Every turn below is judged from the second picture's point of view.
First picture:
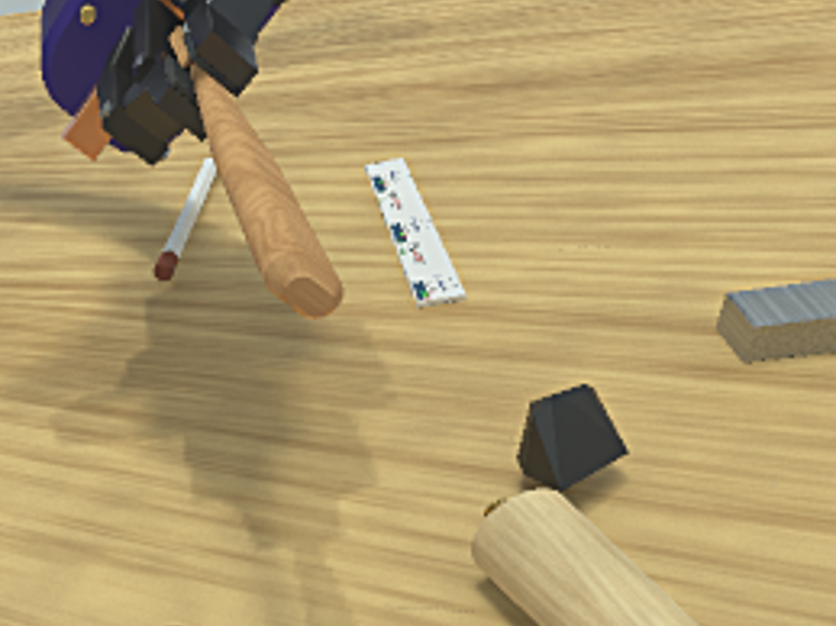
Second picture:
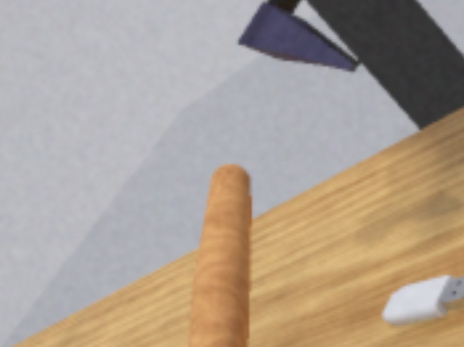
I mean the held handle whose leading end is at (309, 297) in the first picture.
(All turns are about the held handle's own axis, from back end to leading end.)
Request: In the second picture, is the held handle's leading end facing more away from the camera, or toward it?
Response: Away
